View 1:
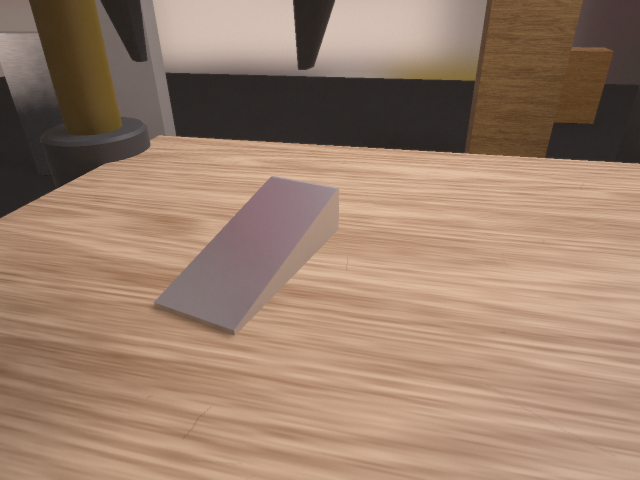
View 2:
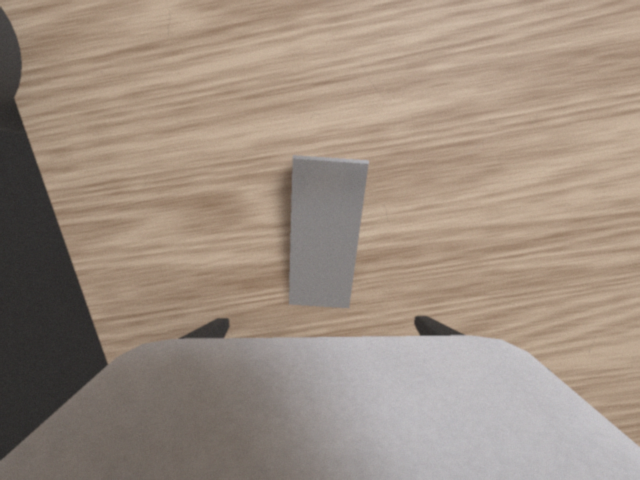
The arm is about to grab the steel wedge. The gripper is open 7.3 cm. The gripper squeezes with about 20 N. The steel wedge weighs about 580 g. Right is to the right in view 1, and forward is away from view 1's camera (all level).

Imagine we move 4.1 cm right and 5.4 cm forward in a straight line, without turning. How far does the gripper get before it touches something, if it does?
All the way
